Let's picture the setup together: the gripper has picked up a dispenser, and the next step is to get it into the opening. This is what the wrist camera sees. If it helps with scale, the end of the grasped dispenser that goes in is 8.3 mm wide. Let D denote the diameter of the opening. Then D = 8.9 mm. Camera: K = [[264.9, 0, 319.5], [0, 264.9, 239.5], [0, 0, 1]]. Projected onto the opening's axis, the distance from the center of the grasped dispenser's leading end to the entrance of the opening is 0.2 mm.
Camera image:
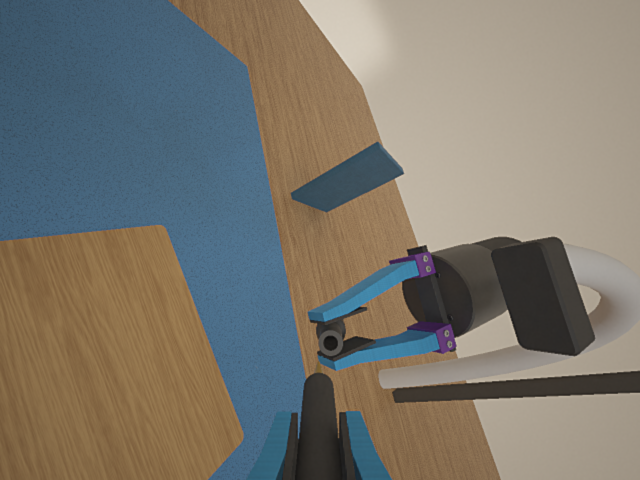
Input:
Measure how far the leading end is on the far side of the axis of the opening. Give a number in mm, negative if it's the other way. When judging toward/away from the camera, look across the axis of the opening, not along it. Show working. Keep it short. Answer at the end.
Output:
Leading end at (318,362), opening at (330,343)
Gap along the axis ≈ 0.2 mm
Pushed straight in, it lands at (318,362)
Its miss has a component of 20.6 px away from the camera
Scale that way ≈ 1.77 px/mm
Offset = 20.6 / 1.77 = 11.6 mm
Answer: 11.6

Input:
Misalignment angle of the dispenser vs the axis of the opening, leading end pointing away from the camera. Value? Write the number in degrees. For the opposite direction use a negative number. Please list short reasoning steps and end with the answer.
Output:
Leading end at (318,362)
50 mm back along its center line: (318,424)
If it were straight, that would be at (312,407)
The difference has a component of 16.8 px away from the camera
At about 2.67 px/mm, that's 16.8 / 2.67 = 6.3 mm
Its back end leans asin(6.3 / 50) = 7° that way, so its leading end points towards the camera
Answer: -7

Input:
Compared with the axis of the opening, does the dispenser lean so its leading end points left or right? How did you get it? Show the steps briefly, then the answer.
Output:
Leading end at (318,362)
50 mm back along its center line: (318,424)
If it were straight, that would be at (312,407)
The difference has a component of 8.0 px right
At about 2.53 px/mm, that's 8.0 / 2.53 = 3.2 mm
Its back end leans asin(3.2 / 50) = 4° that way, so its leading end points left
Answer: Left
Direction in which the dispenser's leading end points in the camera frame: [-0.01, -0.03, 1.00]
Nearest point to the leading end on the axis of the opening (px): (330,343)
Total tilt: 8 degrees
